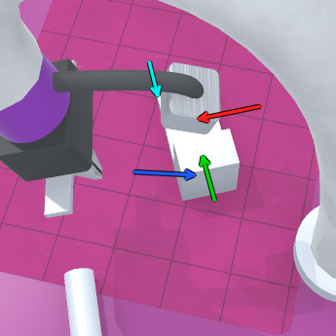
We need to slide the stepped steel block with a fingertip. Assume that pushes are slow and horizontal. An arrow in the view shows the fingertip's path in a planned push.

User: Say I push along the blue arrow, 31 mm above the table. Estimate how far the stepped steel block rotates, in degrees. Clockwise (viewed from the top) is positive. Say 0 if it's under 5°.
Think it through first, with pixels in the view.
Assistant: The push goes from (134, 172) to (193, 175).
In the view, it goes mostly right.
The center of mass is at (200, 149). Projected to the push's height, it's at (200, 144).
The push's line passes below the center of mass.
Pushing right, below the center of mass, turns it counterclockwise.
Answer: -14
